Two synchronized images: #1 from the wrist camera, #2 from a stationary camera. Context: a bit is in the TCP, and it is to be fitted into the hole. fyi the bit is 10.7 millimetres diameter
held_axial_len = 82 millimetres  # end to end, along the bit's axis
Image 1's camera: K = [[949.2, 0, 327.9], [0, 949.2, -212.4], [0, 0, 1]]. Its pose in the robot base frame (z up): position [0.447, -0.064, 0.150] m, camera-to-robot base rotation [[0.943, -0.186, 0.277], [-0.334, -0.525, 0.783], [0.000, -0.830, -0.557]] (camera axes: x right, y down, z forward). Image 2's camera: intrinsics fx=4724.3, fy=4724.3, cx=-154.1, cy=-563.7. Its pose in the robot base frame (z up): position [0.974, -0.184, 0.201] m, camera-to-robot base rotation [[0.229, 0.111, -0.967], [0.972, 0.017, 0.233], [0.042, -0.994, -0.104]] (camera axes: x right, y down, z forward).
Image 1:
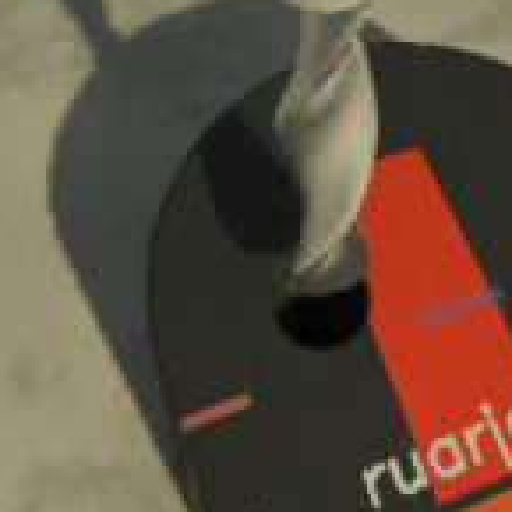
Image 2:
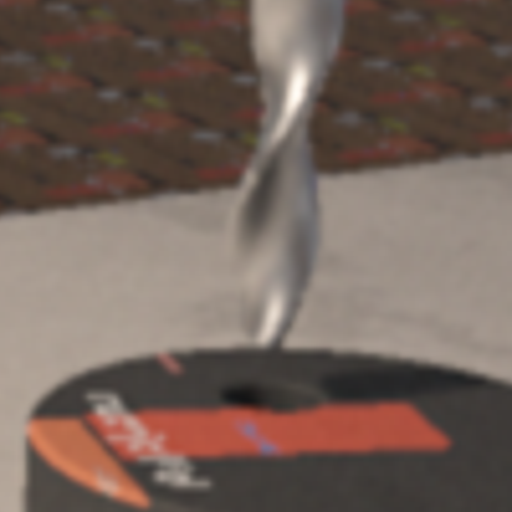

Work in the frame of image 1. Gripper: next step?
Swing the bit's top 3 deg toward the viewer, pivoting on its bottom. Move the bit 1.6 mm away from the viewer. Then slide it straight in.
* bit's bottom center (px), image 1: (323, 273)
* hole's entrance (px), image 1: (320, 295)
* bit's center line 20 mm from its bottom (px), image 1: (324, 159)
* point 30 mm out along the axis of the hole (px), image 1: (318, 141)
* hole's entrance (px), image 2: (273, 396)
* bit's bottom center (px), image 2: (263, 332)
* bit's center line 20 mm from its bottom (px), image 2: (280, 164)
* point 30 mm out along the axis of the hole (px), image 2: (286, 144)
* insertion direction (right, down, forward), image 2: [-0.04, 0.99, 0.10]
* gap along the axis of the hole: 7.8 mm
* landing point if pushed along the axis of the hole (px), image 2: (259, 397)
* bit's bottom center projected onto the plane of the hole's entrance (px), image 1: (323, 309)
